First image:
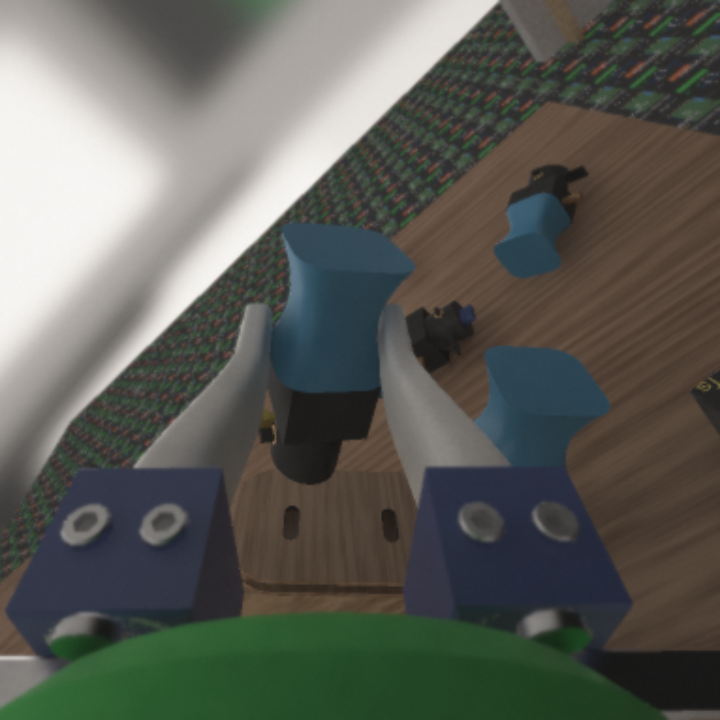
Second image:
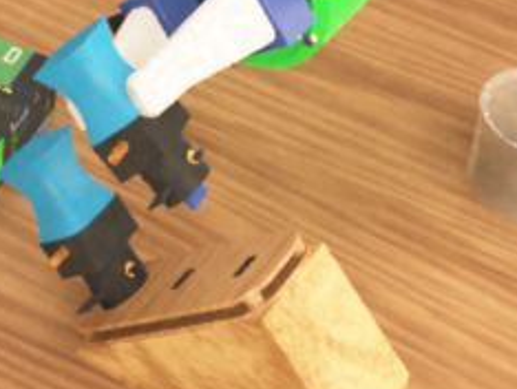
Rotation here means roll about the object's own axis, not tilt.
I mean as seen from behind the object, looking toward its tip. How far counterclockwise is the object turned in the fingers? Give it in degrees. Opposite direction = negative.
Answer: 16
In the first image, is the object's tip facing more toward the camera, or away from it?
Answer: away
